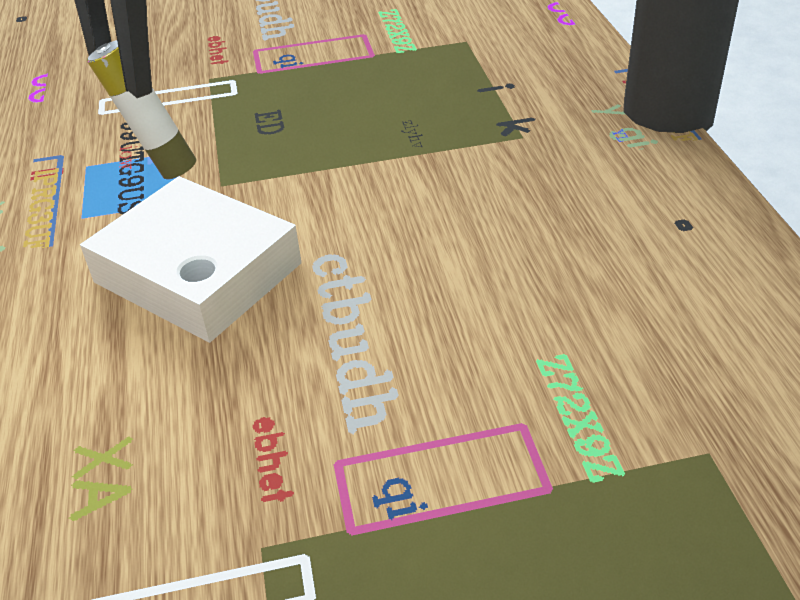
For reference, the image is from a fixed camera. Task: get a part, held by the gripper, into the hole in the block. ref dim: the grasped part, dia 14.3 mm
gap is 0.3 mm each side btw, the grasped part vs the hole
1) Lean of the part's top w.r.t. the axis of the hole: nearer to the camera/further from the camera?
Further
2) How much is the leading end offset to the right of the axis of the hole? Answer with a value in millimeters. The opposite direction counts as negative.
+3.5
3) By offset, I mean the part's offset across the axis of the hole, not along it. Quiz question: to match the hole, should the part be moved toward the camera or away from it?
Away from it
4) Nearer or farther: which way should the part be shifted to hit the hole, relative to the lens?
Farther
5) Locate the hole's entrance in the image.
[196, 268]
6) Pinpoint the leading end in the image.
[180, 168]
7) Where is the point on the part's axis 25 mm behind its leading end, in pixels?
[143, 112]
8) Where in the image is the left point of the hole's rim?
[179, 272]
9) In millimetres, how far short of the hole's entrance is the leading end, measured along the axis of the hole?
54.6 mm
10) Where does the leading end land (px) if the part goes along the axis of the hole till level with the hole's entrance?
[208, 278]
